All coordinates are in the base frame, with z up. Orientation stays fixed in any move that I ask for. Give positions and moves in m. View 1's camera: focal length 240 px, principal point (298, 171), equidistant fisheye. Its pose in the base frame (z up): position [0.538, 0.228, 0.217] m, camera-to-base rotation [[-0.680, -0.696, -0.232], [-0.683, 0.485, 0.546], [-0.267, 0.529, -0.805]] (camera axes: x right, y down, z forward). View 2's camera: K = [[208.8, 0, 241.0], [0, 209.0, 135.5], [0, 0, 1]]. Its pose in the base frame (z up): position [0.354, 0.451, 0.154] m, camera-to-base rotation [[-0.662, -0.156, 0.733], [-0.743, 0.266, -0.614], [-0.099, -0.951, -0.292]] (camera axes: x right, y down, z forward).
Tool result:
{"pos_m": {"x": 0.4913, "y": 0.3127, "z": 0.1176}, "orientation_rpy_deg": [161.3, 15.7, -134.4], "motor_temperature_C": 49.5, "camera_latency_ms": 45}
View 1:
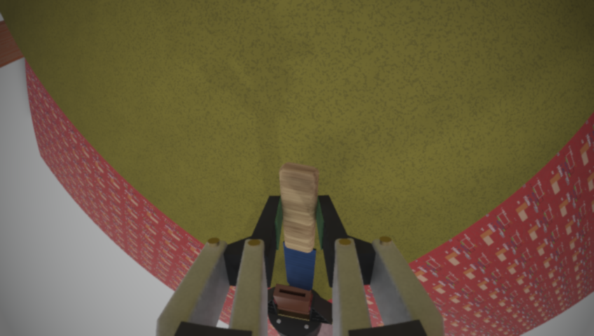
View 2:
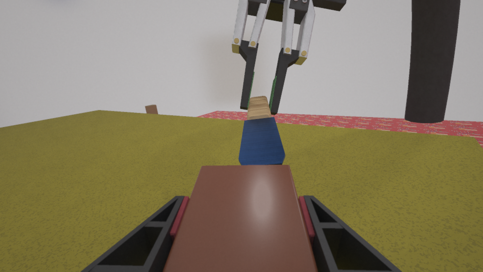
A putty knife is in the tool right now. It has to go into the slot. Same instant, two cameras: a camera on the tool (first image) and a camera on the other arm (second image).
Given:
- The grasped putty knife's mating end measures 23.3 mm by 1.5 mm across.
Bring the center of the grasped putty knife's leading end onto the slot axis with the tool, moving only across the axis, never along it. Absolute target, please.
{"x": 0.4960, "y": 0.3181, "z": 0.1206}

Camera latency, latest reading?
45 ms

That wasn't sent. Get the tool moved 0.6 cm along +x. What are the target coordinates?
{"x": 0.4973, "y": 0.3127, "z": 0.1176}
